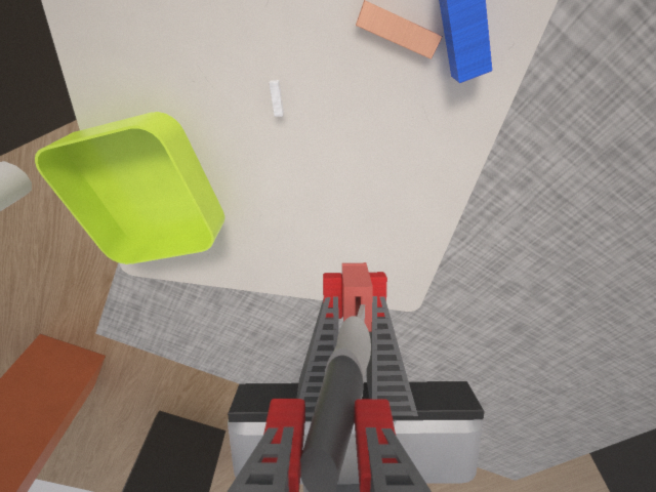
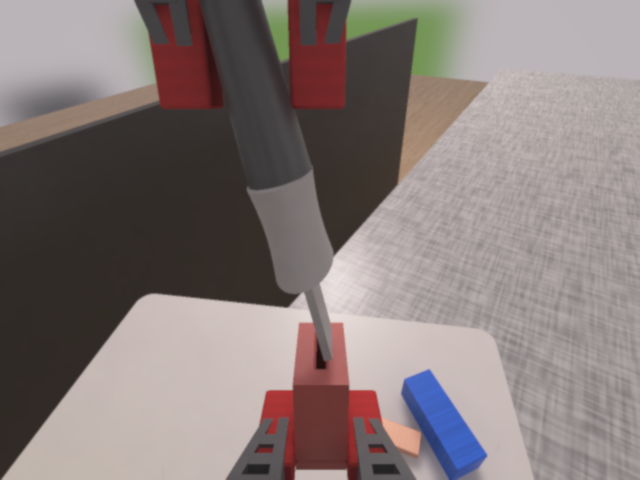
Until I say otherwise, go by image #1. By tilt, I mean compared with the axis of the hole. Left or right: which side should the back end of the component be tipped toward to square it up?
Right

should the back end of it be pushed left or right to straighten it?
right

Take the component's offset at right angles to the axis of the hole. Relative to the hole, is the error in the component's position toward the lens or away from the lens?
Away from the lens

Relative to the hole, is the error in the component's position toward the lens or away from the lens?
Away from the lens

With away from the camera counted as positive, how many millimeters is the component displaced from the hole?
1.5 mm

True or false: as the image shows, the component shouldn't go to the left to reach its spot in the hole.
False
